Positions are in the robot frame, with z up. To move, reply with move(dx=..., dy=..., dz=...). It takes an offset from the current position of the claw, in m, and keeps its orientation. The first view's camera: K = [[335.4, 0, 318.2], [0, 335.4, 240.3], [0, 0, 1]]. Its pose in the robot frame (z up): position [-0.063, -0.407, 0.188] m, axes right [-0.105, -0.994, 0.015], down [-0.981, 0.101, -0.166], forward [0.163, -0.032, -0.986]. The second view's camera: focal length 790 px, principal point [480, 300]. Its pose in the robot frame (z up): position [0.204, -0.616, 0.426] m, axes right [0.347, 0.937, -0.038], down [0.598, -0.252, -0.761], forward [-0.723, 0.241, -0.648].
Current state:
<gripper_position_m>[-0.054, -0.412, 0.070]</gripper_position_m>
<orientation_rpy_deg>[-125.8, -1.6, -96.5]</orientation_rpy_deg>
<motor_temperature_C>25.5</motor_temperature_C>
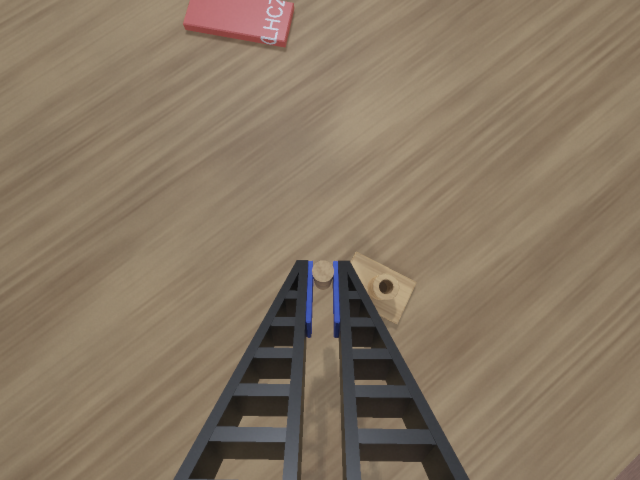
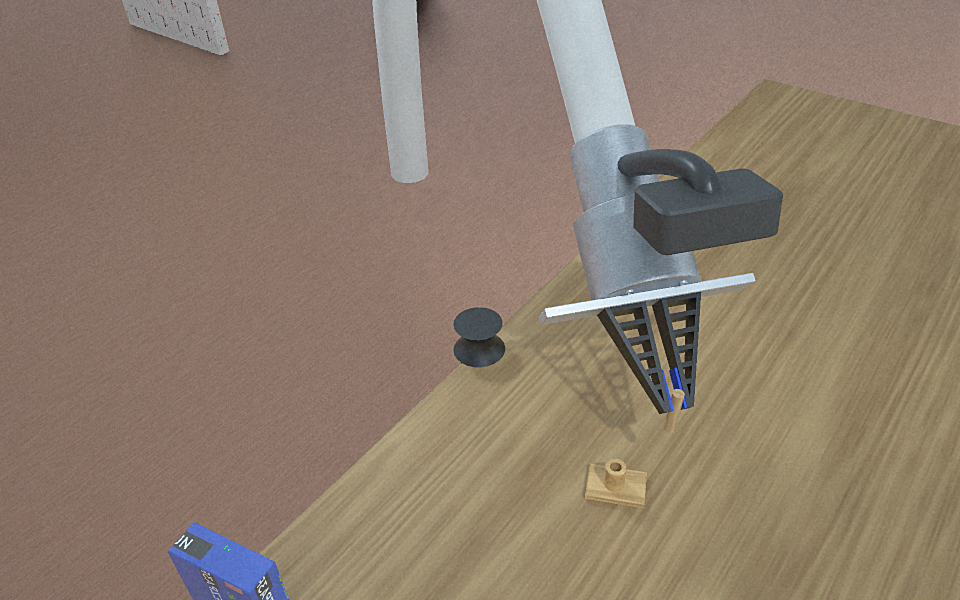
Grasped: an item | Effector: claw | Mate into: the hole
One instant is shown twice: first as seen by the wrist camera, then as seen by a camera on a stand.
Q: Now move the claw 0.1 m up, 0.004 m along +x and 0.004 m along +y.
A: move(dx=0.004, dy=0.004, dz=0.100)

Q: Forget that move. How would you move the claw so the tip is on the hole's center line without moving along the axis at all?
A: move(dx=-0.005, dy=-0.032, dz=0.000)
